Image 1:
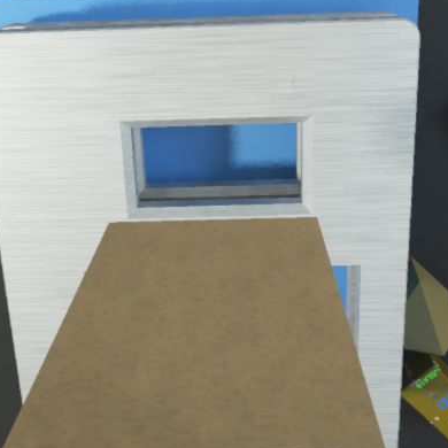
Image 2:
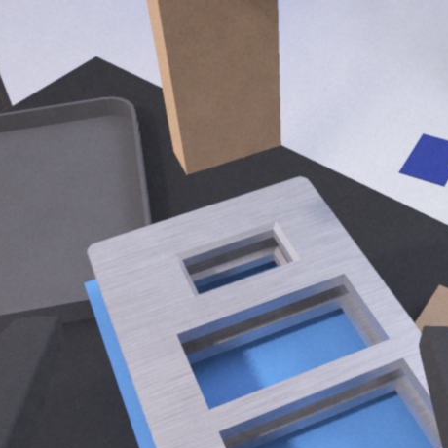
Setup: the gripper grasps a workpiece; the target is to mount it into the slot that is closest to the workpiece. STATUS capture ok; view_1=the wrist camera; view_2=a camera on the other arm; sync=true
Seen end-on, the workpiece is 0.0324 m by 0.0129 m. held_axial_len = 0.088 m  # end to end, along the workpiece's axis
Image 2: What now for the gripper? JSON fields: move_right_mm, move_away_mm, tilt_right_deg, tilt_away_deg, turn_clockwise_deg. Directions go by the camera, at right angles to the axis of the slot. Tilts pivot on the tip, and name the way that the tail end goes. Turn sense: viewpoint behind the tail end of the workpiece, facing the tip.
{"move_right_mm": -0.4, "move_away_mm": -1.0, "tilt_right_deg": 0, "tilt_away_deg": 0, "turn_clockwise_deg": 0}
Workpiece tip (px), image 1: (214, 256)
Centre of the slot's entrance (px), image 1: (217, 168)
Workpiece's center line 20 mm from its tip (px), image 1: (209, 318)
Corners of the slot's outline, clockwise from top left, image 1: (129, 129), (303, 124), (303, 206), (135, 210)
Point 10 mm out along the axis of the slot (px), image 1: (216, 182)
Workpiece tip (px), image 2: (227, 148)
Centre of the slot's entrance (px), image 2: (237, 257)
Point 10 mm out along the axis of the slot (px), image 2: (235, 238)
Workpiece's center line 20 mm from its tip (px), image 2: (222, 95)
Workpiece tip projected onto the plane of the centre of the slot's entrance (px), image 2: (237, 255)
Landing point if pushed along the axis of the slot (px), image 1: (220, 165)
